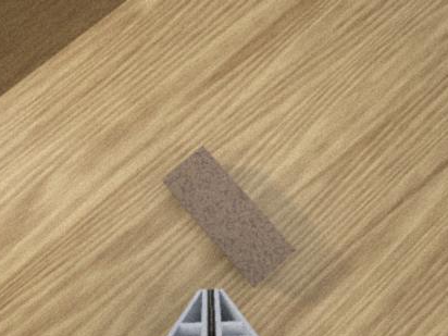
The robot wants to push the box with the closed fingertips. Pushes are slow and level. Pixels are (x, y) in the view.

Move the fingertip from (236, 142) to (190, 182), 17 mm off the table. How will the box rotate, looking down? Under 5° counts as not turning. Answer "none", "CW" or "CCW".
CCW
